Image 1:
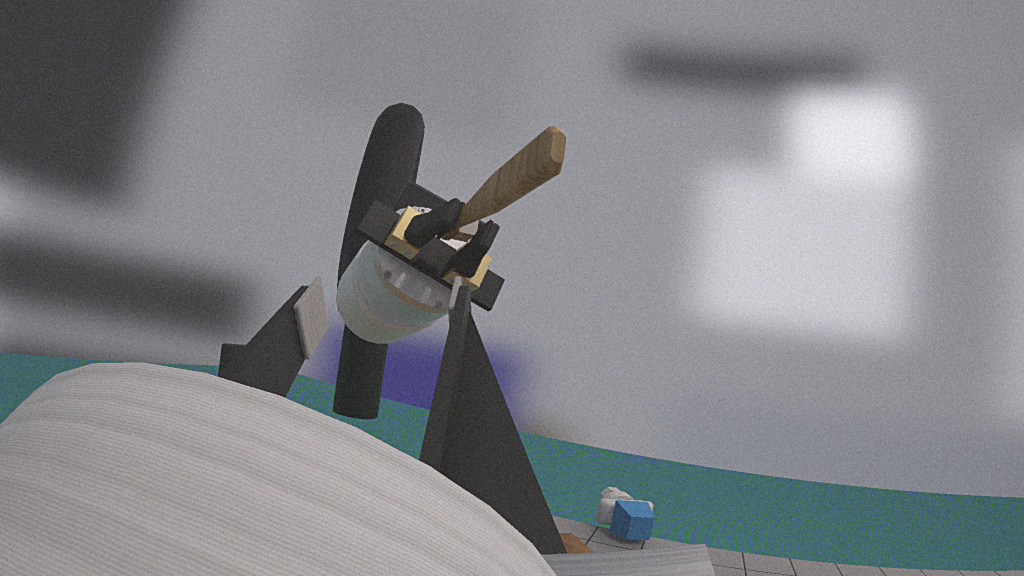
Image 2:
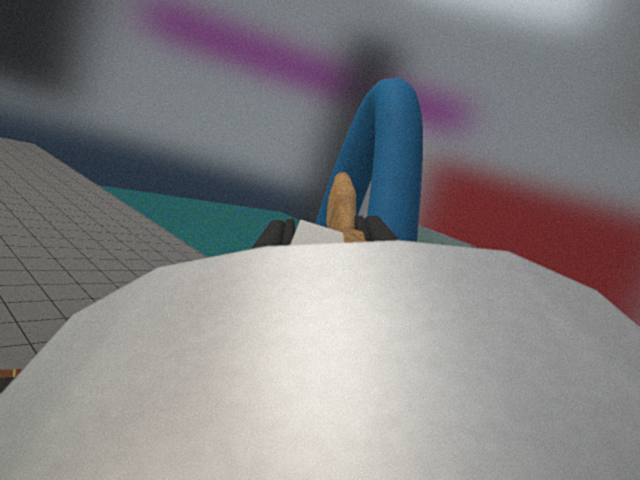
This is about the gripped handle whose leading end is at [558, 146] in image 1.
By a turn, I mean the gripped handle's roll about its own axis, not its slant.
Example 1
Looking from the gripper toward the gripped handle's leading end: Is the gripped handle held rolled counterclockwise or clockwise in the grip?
Clockwise

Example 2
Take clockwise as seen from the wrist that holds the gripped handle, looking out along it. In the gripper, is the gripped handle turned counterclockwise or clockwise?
Clockwise

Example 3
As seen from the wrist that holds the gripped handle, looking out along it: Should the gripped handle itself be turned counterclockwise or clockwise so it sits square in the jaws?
Counterclockwise

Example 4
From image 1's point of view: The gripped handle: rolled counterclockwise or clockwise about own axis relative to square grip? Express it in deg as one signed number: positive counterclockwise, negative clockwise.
20
